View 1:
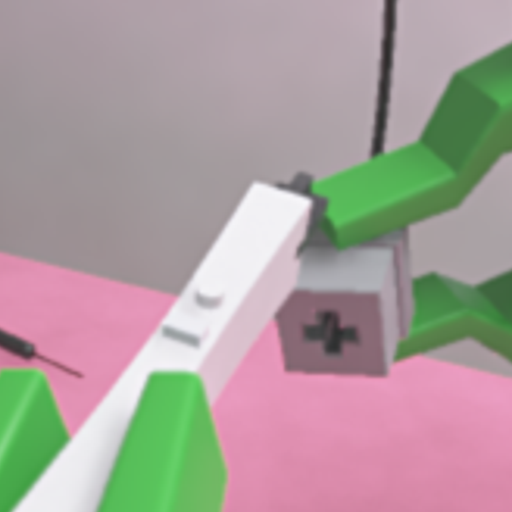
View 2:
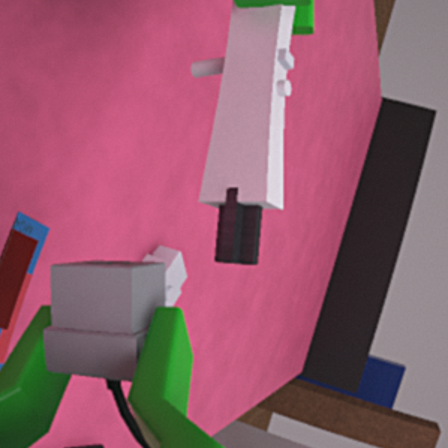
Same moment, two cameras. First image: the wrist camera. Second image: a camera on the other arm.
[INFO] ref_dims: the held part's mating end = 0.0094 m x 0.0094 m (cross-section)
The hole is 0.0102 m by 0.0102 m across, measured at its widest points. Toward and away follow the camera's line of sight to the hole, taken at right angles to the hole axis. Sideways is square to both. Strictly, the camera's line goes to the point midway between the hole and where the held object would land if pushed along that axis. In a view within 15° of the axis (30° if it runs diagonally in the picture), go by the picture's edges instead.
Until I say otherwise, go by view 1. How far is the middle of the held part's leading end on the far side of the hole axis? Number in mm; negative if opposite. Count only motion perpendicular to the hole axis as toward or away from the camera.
-26.6

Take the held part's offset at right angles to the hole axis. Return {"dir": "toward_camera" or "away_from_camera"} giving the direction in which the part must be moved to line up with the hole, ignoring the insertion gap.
{"dir": "away_from_camera"}

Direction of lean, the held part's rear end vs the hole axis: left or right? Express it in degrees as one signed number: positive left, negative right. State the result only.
+6

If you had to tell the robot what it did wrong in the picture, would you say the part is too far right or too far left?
I'd say it's too far left.

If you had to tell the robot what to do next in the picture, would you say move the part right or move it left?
I'd say move it right.

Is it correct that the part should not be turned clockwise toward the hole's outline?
Yes

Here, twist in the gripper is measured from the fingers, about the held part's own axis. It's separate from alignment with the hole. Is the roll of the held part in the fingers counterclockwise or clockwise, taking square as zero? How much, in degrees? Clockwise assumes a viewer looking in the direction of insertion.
clockwise, 16°
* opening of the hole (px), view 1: (330, 334)
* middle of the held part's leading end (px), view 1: (302, 196)
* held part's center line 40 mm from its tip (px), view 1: (206, 337)
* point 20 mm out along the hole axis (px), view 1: (306, 408)
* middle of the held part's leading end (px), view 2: (235, 263)
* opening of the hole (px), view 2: (110, 262)
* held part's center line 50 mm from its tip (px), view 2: (257, 54)
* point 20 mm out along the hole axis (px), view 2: (112, 176)
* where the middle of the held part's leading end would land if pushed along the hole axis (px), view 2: (235, 266)
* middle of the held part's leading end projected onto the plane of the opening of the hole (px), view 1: (303, 194)

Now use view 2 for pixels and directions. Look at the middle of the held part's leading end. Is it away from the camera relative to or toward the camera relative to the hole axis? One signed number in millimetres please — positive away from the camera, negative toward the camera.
-8.5

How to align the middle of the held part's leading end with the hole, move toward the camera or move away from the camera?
away
